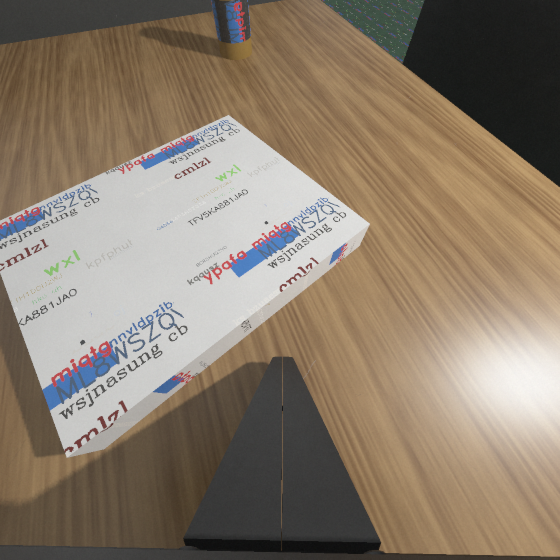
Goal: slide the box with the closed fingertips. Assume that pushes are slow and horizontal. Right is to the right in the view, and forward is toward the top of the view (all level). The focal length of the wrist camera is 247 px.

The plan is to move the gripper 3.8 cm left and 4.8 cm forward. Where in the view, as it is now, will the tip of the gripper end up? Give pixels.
[218, 276]

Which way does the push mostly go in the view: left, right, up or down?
up

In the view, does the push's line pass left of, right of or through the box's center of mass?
Through it

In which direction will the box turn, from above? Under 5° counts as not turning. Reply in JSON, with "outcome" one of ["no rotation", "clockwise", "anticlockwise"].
{"outcome": "no rotation"}

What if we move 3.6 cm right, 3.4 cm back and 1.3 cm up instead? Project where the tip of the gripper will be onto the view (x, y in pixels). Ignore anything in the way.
[374, 445]
